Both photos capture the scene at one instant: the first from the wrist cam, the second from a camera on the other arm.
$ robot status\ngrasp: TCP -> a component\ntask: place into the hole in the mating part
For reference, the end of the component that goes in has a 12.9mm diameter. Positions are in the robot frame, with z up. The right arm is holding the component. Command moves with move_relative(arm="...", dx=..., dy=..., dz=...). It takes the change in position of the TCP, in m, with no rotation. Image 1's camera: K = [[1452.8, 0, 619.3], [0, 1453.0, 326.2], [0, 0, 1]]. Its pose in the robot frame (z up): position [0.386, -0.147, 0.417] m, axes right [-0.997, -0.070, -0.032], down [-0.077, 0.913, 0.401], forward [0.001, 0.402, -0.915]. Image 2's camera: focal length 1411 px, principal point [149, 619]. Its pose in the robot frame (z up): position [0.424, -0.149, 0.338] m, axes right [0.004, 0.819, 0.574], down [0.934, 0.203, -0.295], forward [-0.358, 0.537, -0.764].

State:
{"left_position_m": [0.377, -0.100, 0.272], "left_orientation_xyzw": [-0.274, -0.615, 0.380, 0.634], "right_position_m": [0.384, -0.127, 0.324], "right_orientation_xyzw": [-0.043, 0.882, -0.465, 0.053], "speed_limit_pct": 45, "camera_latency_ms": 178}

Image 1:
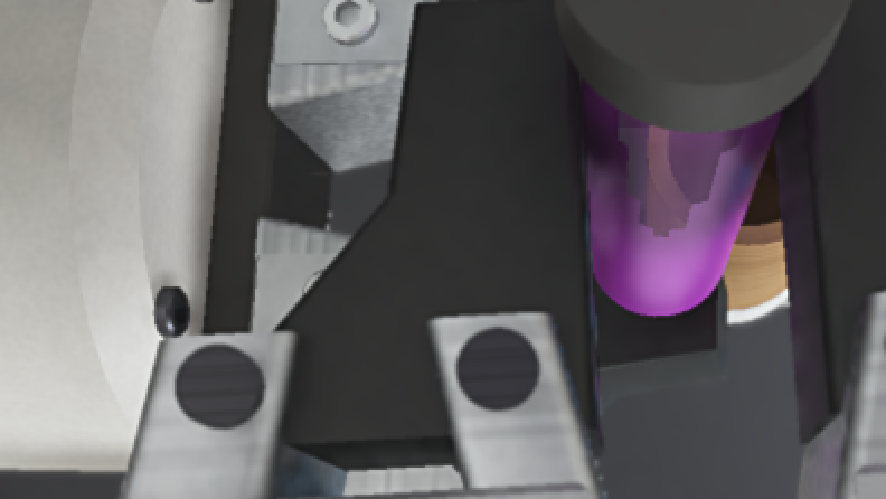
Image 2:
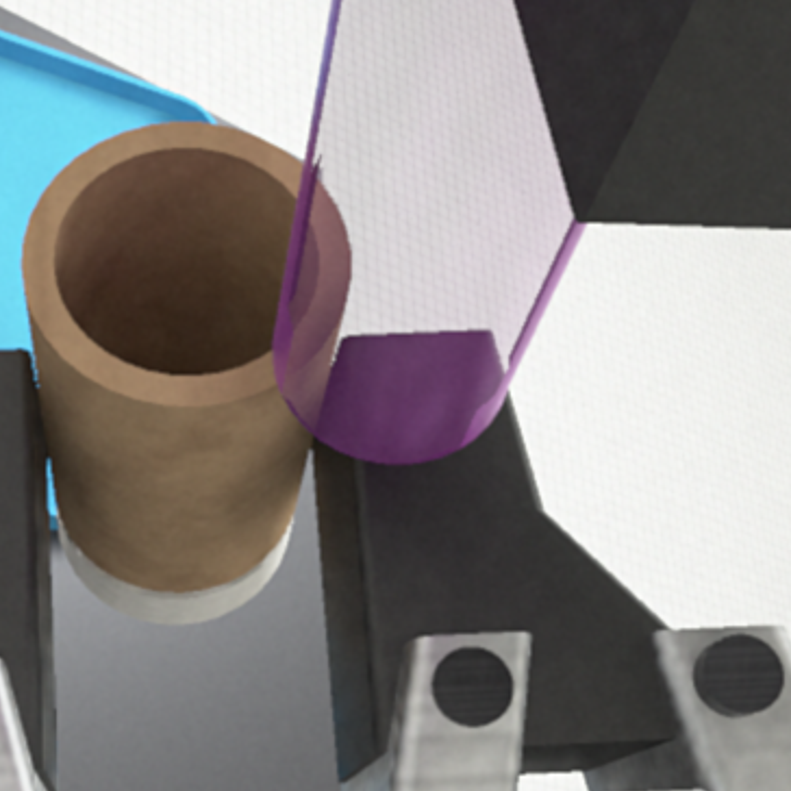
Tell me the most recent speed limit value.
45%
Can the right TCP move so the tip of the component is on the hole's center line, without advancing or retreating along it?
move_relative(arm="right", dx=-0.008, dy=-0.009, dz=-0.006)
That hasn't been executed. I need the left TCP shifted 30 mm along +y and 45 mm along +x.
move_relative(arm="left", dx=0.045, dy=0.030, dz=0.000)
